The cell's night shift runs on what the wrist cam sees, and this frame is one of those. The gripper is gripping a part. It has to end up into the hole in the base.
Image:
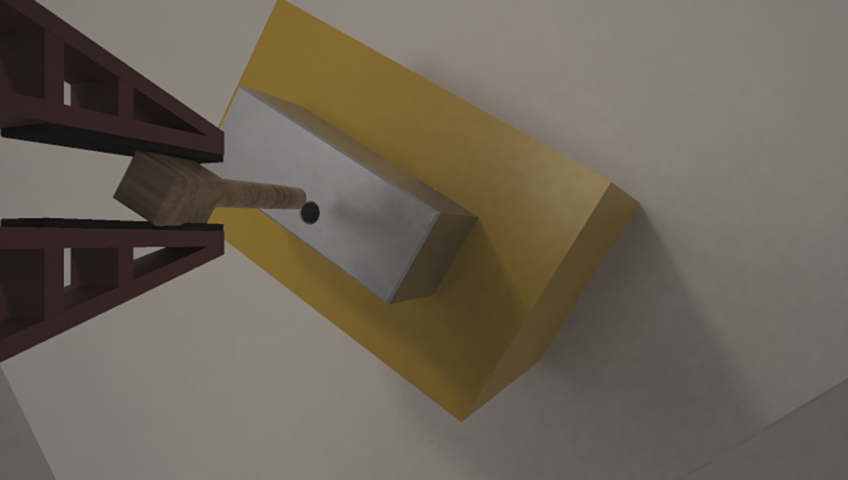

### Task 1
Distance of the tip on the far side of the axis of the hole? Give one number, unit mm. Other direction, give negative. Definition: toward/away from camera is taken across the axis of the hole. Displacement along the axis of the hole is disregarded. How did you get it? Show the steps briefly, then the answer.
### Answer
Tip at (296, 198), hole at (309, 212)
Gap along the axis ≈ 18.3 mm
Pushed straight in, it lands at (331, 202)
Its miss has a component of 20.7 px closer to the camera
Scale that way ≈ 2.8 px/mm
Offset = 20.7 / 2.8 = 7.4 mm
So: -7.4

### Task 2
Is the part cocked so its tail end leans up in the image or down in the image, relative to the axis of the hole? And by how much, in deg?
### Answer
1 degree down

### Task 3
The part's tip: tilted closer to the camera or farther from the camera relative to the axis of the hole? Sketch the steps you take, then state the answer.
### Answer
If it were straight, the part would be seen about 35° from end-on
It's seen about 23° from end-on
Its tail end leans 35 - 23 = 12° closer to the camera, so its tip points farther from the camera
So: Farther

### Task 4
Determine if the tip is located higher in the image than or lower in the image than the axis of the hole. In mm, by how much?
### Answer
3.9 mm higher
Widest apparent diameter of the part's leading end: 23 px
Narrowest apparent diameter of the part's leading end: 21 px
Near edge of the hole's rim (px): (318, 213)
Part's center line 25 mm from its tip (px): (254, 195)
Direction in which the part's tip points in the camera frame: [0.20, -0.04, 0.98]
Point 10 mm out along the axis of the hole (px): (290, 211)
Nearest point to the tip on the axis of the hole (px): (272, 210)
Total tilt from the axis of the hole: 12 degrees
